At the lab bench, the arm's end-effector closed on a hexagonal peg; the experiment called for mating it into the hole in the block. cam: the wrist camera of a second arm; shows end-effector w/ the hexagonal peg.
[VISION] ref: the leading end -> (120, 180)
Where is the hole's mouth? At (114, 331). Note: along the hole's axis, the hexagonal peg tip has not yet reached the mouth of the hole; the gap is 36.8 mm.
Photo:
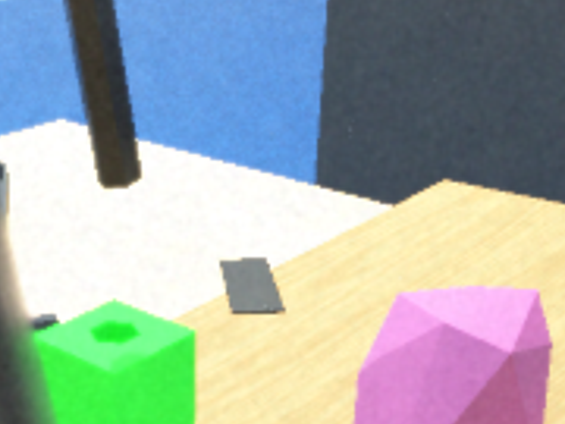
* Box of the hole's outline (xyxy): [90, 321, 138, 343]
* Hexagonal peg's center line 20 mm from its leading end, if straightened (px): (118, 90)
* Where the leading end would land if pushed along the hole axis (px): (123, 327)
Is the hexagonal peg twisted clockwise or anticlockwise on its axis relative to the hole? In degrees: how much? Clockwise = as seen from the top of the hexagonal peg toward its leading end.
Hard to tell from this view: somewhere between 10° clockwise and 21° anticlockwise. I'd look again from closer, or from another side.
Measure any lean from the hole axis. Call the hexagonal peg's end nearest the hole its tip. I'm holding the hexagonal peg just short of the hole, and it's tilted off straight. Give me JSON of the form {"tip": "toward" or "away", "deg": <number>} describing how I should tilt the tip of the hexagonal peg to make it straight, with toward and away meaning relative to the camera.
{"tip": "toward", "deg": 5}
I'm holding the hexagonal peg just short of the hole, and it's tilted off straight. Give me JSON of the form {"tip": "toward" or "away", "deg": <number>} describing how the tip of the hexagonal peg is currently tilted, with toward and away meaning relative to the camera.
{"tip": "away", "deg": 5}
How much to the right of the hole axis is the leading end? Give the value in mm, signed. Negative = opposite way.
2
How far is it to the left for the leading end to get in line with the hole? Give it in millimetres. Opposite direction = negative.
2
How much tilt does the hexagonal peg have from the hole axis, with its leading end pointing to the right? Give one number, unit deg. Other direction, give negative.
8
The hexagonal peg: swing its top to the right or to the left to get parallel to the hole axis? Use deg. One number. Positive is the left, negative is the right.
-8
